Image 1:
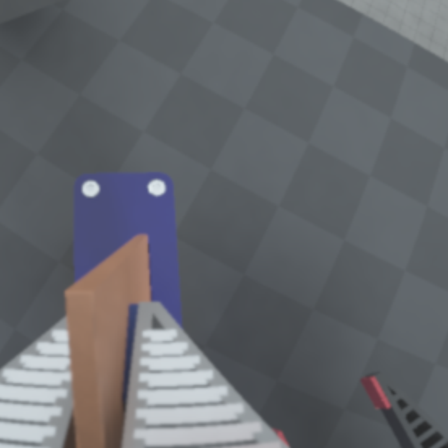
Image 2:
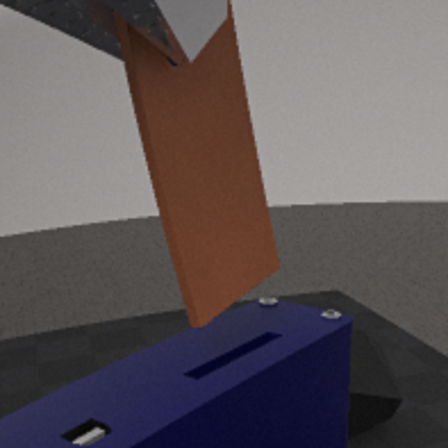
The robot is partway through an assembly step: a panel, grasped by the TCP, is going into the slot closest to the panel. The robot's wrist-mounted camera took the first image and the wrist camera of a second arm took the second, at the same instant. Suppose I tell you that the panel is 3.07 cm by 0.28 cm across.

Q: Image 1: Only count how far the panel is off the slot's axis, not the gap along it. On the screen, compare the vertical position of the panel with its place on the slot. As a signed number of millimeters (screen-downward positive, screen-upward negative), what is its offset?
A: -2 mm
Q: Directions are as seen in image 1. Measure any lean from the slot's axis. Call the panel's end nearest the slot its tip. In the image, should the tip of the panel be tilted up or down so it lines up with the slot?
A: down
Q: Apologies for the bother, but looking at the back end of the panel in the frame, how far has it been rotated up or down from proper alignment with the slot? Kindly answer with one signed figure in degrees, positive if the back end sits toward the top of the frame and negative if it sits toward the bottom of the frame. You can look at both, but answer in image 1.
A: -13°
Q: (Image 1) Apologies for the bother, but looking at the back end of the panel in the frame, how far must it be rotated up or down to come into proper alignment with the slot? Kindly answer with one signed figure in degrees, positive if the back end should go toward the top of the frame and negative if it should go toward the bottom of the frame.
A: +13°
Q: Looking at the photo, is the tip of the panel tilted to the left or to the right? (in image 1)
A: To the right.
